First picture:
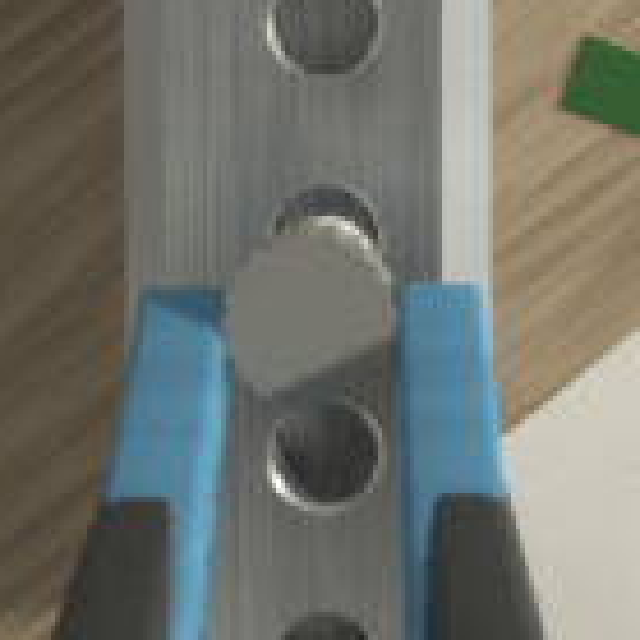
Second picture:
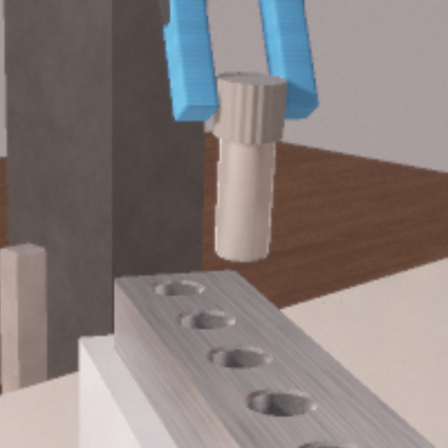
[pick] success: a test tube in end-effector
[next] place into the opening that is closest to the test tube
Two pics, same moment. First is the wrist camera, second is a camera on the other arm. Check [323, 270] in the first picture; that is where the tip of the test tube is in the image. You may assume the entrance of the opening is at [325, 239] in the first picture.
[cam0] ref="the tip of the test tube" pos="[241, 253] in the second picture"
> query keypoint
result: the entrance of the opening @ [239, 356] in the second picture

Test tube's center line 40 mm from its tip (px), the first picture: [309, 320]
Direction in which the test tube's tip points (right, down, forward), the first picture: [-0.01, 0.06, 1.00]
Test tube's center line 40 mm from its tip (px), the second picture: [251, 82]
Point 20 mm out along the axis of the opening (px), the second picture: [242, 275]
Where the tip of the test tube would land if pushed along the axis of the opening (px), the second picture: [238, 357]
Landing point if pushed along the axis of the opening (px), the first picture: [329, 235]
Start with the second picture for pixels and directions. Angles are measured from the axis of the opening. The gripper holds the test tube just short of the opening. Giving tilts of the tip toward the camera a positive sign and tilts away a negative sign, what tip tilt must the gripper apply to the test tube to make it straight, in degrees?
+4°
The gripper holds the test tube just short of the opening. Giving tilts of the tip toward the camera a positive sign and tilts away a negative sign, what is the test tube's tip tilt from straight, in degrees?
-4°
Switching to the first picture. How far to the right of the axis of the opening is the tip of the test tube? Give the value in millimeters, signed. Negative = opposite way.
0
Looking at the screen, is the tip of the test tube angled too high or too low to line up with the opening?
Too low
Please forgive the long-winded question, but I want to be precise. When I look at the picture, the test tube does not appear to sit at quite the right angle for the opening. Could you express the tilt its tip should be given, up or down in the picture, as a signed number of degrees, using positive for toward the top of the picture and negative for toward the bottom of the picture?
+4°
